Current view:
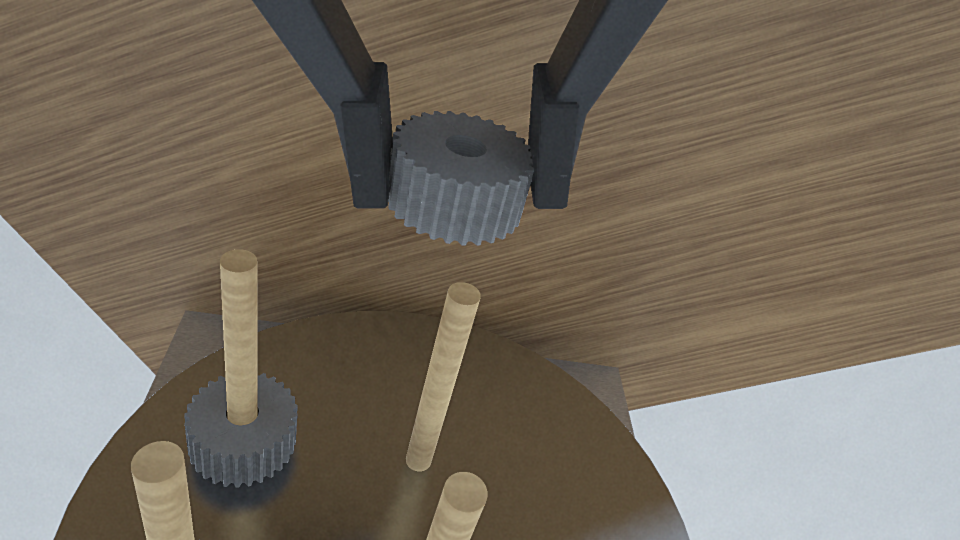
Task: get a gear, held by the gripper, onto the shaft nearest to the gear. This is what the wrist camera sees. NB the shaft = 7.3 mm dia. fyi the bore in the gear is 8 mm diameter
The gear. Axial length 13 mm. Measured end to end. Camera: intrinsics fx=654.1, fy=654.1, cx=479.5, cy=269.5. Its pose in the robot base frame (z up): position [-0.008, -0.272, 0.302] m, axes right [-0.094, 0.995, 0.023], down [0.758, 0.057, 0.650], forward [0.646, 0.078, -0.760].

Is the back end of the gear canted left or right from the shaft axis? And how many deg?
left, 1.1°

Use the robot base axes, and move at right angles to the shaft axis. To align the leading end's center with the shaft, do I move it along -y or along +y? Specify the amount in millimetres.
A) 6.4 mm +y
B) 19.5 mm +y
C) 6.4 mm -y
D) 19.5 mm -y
A

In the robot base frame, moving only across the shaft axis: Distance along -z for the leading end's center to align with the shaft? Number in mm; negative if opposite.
-2.7

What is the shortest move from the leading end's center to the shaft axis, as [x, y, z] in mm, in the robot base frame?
[0.8, 6.4, 2.7]

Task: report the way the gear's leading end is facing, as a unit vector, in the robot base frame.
[0.99, -0.11, 0.02]

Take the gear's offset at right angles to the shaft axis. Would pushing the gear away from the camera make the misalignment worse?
Yes

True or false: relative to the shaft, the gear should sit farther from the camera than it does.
False

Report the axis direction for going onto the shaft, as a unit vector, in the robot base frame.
[0.99, -0.12, 0.00]
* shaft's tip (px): (464, 293)
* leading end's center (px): (454, 202)
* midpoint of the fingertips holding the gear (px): (460, 183)
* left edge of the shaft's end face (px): (448, 289)
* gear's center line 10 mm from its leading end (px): (463, 159)
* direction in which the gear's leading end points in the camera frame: [-0.20, 0.76, 0.62]
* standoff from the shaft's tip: 21.2 mm
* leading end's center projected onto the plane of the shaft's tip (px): (435, 280)
